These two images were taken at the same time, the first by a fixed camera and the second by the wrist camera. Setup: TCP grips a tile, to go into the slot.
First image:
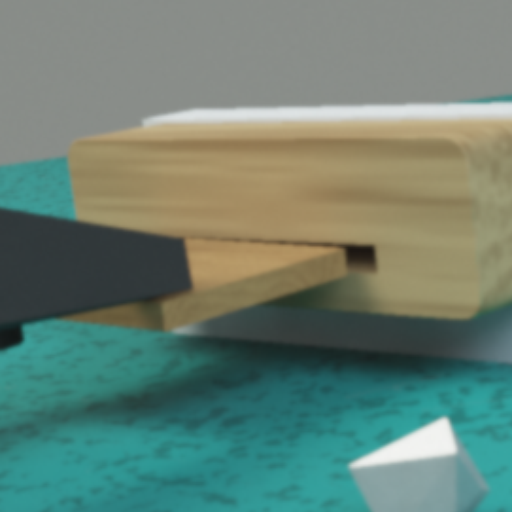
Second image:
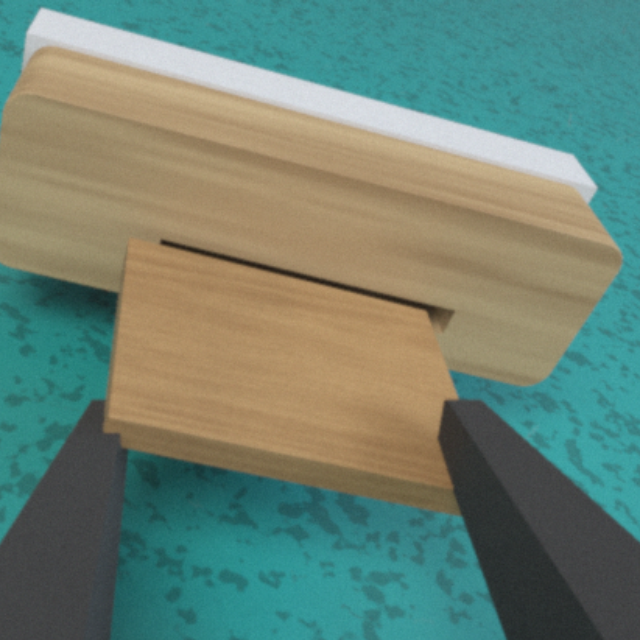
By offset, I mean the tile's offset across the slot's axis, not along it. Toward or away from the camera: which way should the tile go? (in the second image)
Away from the camera
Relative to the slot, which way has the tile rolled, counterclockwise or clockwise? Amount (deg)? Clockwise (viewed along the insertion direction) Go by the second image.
clockwise, 1 degree
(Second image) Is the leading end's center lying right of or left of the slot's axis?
left
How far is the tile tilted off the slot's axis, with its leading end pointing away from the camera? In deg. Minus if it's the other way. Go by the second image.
-1
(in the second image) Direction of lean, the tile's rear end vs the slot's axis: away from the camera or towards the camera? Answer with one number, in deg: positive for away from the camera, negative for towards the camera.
1
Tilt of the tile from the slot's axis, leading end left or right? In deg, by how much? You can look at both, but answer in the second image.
left, 2 degrees
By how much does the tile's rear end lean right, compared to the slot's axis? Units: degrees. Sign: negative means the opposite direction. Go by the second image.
2
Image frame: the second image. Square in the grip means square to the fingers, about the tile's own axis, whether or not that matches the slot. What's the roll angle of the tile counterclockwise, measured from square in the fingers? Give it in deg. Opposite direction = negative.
-16
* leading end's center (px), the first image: (239, 254)
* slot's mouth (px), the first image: (269, 254)
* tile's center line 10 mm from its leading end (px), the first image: (206, 263)
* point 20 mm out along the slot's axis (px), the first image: (202, 273)
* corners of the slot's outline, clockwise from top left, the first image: (171, 236), (375, 244), (378, 274), (174, 263)
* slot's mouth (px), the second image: (306, 288)
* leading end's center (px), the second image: (277, 286)
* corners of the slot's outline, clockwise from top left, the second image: (160, 238), (455, 310), (442, 334), (153, 265)
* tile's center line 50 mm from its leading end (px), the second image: (301, 462)
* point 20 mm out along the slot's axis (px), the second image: (314, 346)
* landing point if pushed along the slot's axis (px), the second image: (277, 279)
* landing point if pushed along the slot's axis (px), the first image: (248, 251)
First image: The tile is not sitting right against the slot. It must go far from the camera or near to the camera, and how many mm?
Near to the camera, by 6.2 mm.
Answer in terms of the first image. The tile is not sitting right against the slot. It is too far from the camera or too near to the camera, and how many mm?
Too far from the camera, by 6.2 mm.
